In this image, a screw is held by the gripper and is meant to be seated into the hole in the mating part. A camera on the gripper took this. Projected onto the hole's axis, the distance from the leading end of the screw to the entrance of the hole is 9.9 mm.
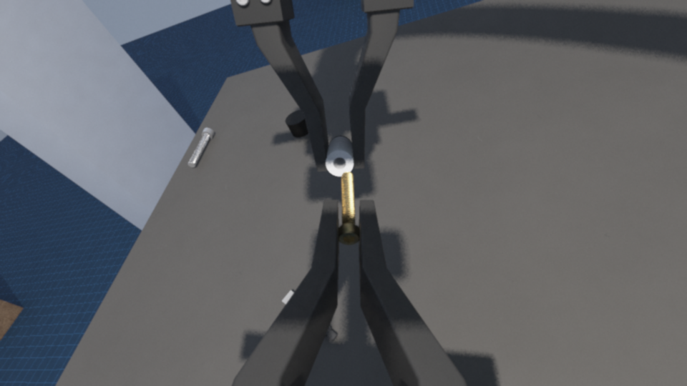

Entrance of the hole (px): (339, 163)
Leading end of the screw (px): (347, 175)
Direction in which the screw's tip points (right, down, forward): [-0.01, -0.69, 0.72]
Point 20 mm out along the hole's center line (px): (338, 181)
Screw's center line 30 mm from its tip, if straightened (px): (347, 210)
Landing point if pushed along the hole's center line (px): (347, 167)

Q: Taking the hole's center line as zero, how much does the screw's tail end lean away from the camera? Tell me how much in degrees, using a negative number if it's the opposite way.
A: 17.7

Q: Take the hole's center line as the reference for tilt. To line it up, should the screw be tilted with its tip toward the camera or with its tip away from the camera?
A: Tilt it 17.7° with its tip away from the camera.

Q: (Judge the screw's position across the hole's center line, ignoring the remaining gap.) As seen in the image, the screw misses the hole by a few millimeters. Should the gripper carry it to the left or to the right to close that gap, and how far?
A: To the left, 4 mm

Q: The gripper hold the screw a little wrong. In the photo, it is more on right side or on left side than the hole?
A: Right side

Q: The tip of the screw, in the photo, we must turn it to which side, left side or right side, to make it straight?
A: right

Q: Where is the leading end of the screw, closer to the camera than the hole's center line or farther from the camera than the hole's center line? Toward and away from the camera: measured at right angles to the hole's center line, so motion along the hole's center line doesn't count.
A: Farther
